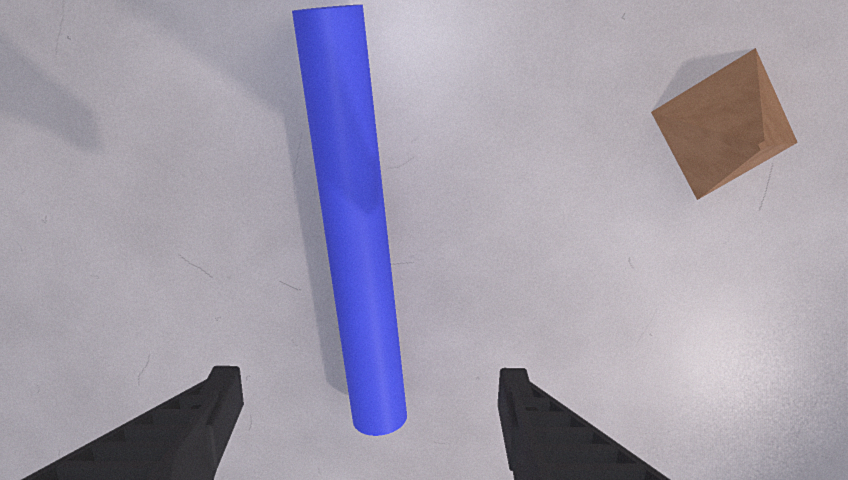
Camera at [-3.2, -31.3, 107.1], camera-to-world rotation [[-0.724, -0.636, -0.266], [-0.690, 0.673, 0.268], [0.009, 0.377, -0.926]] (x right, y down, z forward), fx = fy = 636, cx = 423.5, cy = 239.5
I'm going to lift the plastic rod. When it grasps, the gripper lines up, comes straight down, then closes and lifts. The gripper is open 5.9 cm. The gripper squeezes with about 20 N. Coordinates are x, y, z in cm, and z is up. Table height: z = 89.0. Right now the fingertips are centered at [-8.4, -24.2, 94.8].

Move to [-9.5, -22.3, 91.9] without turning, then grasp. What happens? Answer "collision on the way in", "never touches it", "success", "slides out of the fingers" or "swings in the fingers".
never touches it

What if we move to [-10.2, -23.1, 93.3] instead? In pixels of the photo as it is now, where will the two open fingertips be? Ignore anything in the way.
[286, 418] and [508, 419]

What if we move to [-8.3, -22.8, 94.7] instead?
[201, 418] and [450, 419]

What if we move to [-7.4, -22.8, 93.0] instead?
[195, 358] and [423, 360]

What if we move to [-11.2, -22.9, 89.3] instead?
[330, 360] and [509, 362]

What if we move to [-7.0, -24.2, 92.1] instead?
[226, 294] and [449, 296]

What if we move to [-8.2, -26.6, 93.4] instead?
[312, 285] and [557, 288]

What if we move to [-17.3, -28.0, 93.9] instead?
[607, 474] and [828, 475]
